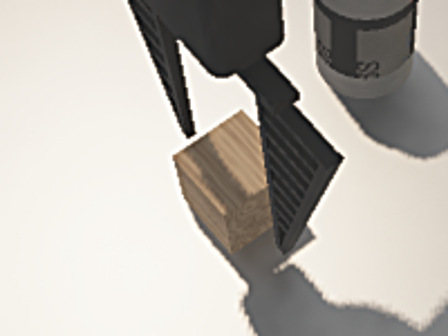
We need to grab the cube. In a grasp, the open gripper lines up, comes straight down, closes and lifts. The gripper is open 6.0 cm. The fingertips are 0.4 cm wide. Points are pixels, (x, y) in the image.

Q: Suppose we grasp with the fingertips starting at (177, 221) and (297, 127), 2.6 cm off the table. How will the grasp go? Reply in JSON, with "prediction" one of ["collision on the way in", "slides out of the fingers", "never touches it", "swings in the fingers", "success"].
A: {"prediction": "success"}
